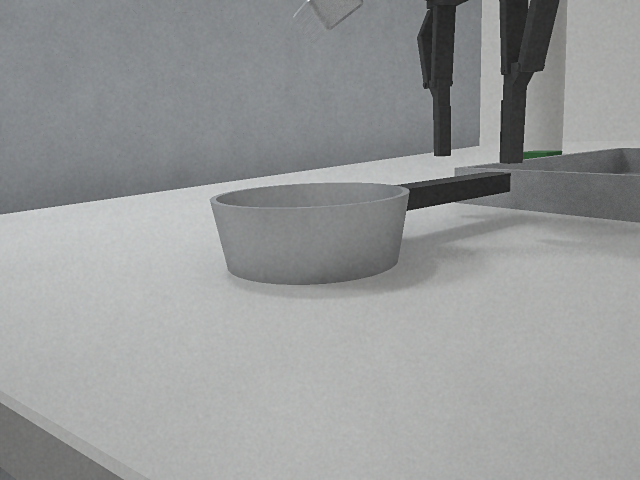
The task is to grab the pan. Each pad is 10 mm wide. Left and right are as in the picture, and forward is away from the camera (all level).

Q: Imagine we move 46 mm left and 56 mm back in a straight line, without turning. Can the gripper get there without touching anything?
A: Yes.
